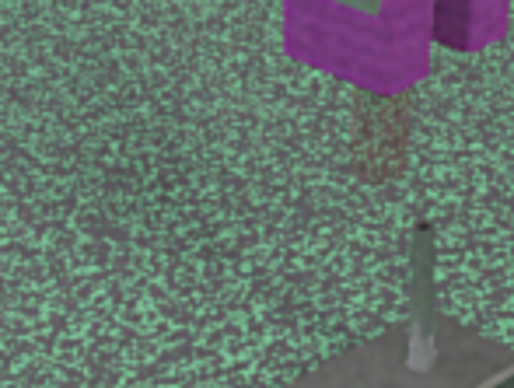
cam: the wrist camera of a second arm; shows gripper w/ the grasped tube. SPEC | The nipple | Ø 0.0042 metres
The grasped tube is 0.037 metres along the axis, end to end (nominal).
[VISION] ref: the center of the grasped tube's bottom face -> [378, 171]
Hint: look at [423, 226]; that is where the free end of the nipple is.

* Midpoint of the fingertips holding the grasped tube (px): [396, 46]
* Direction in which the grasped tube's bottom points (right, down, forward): [-0.02, 0.83, 0.56]
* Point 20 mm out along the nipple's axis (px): [424, 100]
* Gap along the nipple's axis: 7.1 mm
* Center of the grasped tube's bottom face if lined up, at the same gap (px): [423, 183]
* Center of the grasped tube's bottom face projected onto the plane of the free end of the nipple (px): [378, 213]
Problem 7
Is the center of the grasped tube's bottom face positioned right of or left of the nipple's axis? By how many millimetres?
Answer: Left, 6.5 mm
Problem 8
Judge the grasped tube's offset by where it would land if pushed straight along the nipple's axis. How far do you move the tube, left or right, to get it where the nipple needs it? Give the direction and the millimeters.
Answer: 6.5 mm right
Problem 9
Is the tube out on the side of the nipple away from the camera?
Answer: Yes
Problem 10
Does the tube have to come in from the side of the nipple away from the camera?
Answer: Yes
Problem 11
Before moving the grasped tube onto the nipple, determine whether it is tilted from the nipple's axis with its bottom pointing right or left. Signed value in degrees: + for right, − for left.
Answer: -2.8
